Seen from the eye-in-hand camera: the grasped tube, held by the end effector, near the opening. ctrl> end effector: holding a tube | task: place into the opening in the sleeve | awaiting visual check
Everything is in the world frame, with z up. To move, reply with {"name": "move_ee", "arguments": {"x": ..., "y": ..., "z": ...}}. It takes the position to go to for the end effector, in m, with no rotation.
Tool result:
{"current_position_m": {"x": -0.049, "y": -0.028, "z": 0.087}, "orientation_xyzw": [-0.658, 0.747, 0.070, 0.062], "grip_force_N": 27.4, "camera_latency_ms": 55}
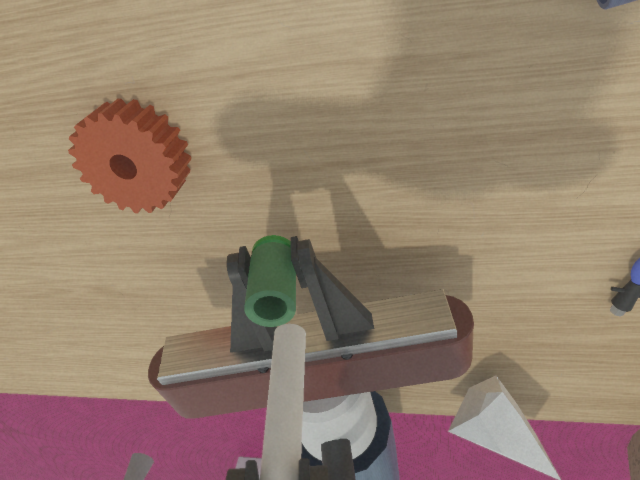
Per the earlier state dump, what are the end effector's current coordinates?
{"x": -0.049, "y": -0.028, "z": 0.087}
